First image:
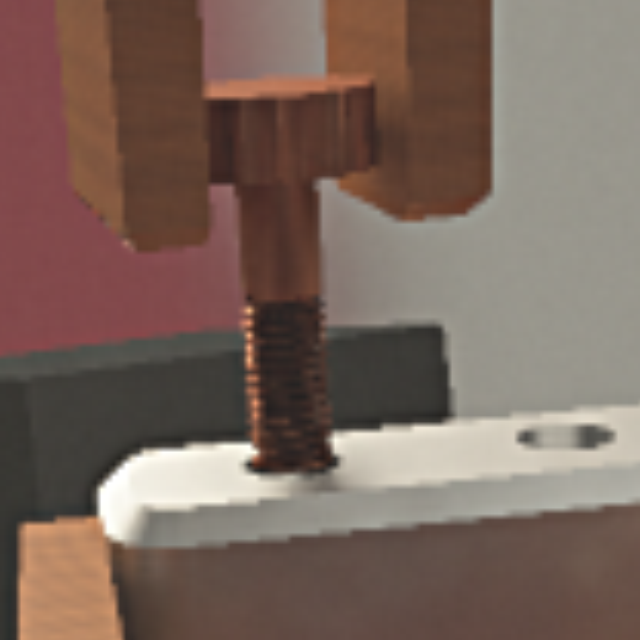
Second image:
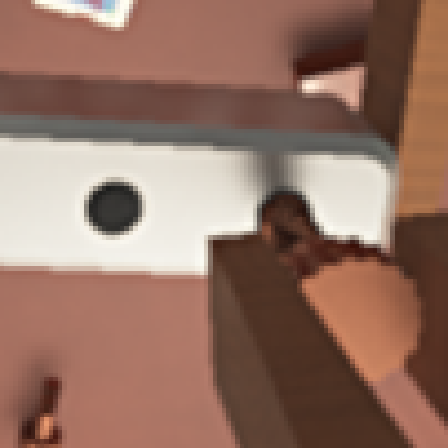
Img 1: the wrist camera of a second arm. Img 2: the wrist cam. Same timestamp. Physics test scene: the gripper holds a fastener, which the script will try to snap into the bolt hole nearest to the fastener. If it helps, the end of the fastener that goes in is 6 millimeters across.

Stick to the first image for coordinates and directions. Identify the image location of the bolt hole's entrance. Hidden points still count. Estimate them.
(292, 463)
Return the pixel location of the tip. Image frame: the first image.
(293, 461)
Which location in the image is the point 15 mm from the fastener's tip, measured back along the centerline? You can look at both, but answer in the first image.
(280, 256)
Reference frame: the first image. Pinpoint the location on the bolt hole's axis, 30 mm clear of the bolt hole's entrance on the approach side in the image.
(266, 44)
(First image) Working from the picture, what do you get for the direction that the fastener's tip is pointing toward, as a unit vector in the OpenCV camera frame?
[0.07, 0.98, 0.18]
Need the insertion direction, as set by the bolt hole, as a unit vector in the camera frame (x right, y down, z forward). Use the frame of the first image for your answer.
[0.07, 0.98, 0.18]
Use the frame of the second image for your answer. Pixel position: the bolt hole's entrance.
(284, 216)
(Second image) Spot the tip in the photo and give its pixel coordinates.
(284, 216)
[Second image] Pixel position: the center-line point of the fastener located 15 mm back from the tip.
(319, 272)
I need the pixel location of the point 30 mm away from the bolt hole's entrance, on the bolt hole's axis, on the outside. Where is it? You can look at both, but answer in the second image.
(362, 339)
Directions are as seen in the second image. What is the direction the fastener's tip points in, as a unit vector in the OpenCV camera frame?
[-0.09, -0.31, 0.95]
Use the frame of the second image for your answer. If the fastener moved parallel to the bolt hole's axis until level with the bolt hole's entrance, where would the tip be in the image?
(283, 216)
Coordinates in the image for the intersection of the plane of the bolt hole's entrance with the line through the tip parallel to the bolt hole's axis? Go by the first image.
(293, 463)
